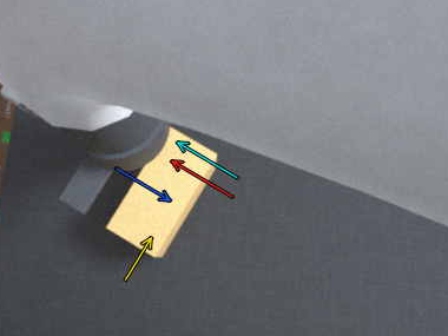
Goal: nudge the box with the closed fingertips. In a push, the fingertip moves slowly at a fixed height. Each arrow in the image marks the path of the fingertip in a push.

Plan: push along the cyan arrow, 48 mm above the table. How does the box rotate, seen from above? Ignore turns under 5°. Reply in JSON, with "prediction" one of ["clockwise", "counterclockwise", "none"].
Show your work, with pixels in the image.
The push goes from [237, 177] to [178, 142].
In the image, it goes mostly left.
The center of mass is at [165, 196].
The push's line passes above the center of mass.
Pushing left, above the center of mass, turns it counterclockwise.
Answer: {"prediction": "counterclockwise"}
